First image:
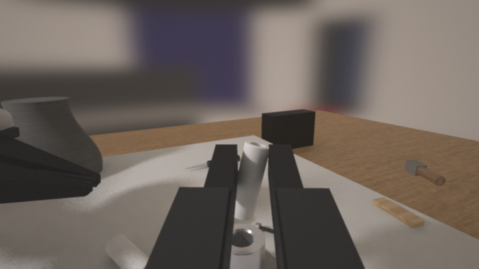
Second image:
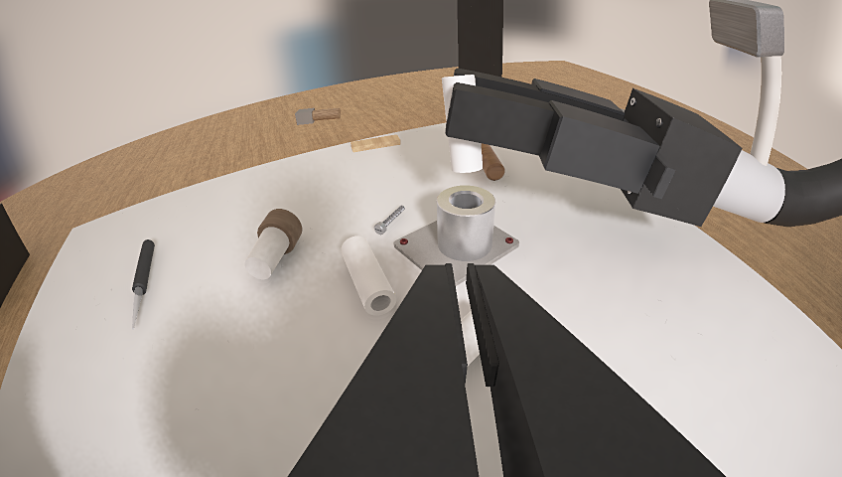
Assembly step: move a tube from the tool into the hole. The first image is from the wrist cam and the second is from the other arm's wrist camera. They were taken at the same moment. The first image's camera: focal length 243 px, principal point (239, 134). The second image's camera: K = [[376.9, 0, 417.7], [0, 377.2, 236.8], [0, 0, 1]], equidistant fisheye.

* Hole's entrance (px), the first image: (241, 237)
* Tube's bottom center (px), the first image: (241, 213)
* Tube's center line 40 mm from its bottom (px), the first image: (254, 157)
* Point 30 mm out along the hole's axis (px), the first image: (241, 198)
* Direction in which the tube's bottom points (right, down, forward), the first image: [-0.21, 0.96, 0.17]
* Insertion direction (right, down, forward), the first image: [0.01, 0.97, 0.26]
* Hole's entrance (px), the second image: (466, 199)
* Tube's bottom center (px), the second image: (467, 168)
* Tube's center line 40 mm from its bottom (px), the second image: (459, 92)
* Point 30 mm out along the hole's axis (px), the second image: (467, 149)
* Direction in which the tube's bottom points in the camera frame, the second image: [0.12, 0.91, 0.40]
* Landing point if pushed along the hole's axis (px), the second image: (466, 199)
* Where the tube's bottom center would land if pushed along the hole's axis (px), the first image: (241, 237)
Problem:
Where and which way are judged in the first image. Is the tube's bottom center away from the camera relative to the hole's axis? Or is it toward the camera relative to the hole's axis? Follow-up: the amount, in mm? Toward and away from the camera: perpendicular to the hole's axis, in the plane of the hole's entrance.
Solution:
Toward, 0.1 mm
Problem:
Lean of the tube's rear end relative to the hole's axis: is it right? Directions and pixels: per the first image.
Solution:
Yes
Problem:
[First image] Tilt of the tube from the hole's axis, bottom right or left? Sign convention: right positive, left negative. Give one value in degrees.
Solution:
-13
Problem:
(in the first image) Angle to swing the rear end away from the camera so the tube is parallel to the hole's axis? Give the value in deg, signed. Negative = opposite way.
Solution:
-5
